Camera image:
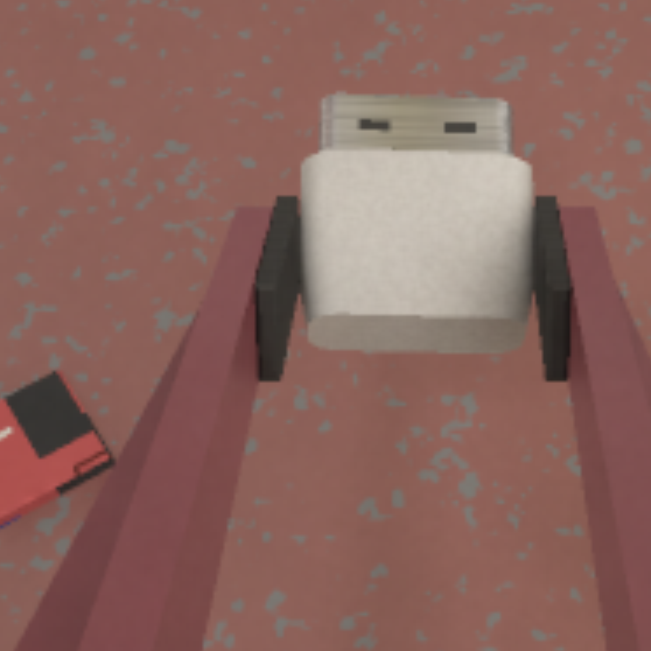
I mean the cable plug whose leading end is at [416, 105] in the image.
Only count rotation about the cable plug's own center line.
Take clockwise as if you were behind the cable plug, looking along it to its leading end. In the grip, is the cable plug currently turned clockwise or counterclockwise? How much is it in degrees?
Clockwise, 5°
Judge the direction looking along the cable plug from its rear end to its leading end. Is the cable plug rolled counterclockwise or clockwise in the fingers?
Clockwise
